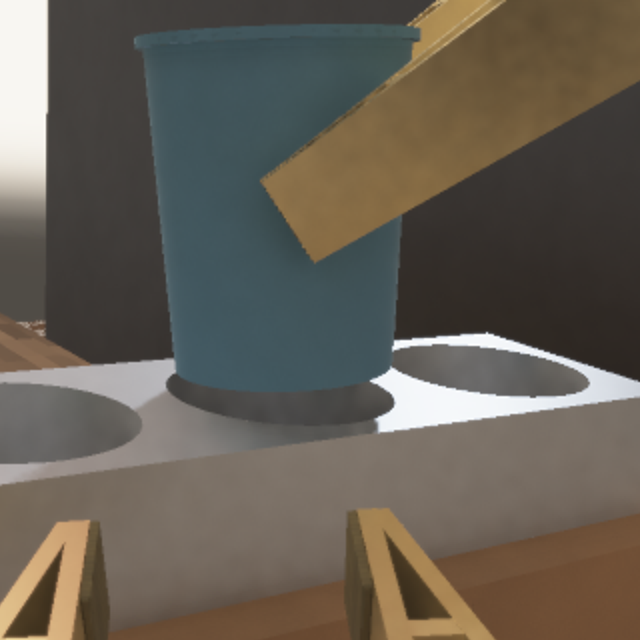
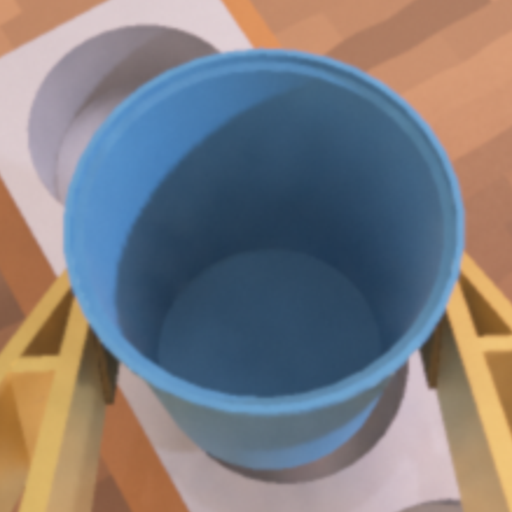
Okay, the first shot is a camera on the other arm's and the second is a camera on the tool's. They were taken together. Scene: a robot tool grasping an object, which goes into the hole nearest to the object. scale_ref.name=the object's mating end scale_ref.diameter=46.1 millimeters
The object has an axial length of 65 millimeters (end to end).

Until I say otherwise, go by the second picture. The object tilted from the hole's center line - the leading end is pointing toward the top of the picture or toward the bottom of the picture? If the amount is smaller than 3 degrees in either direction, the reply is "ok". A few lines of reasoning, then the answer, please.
Leading end at (269, 352)
50 mm back along its center line: (265, 257)
If it were straight, that would be at (256, 289)
The difference has a component of 32.6 px toward the top of the picture
At about 6.38 px/mm, that's 32.6 / 6.38 = 5.1 mm
Its tail end leans asin(5.1 / 50) = 6° that way, so its leading end points toward the bottom of the picture
Answer: down

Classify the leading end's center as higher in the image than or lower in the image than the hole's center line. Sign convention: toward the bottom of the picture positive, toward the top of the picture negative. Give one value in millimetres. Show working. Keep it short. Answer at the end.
Leading end at (269, 352), hole at (286, 358)
Gap along the axis ≈ 6.4 mm
Pushed straight in, it lands at (271, 358)
Its miss has a component of 0.4 px toward the top of the picture
Scale that way ≈ 4.81 px/mm
Offset = 0.4 / 4.81 = 0.1 mm
Answer: -0.1

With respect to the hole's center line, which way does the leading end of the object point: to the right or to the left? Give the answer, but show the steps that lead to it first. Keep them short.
Leading end at (269, 352)
50 mm back along its center line: (265, 257)
If it were straight, that would be at (256, 289)
The difference has a component of 8.8 px to the right
At about 6.64 px/mm, that's 8.8 / 6.64 = 1.3 mm
Its tail end leans asin(1.3 / 50) = 1° that way, so its leading end points to the left
Answer: left
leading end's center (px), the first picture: (283, 365)
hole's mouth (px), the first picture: (280, 390)
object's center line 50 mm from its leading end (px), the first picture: (278, 117)
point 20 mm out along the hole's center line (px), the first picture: (288, 299)
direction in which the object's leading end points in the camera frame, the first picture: [0.03, 0.94, 0.34]
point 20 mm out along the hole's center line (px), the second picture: (283, 339)
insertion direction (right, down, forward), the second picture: [0.02, 0.30, 0.95]
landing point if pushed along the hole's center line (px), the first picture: (280, 394)
